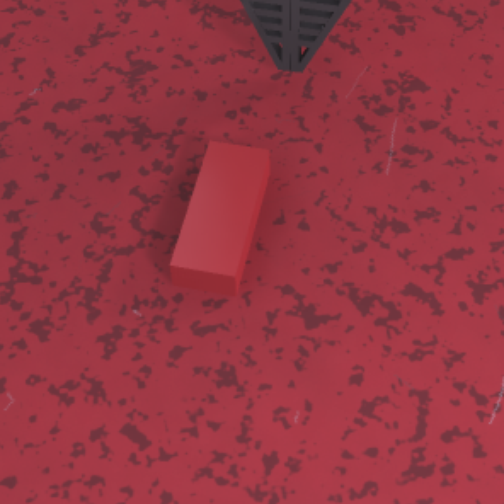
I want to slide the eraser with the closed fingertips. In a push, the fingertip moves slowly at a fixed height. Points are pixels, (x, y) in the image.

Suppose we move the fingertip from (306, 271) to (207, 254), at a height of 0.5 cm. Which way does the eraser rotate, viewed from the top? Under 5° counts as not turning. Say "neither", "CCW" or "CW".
CW

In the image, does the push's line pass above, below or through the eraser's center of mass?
Below it

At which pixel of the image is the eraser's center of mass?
(222, 216)

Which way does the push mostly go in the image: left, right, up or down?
left
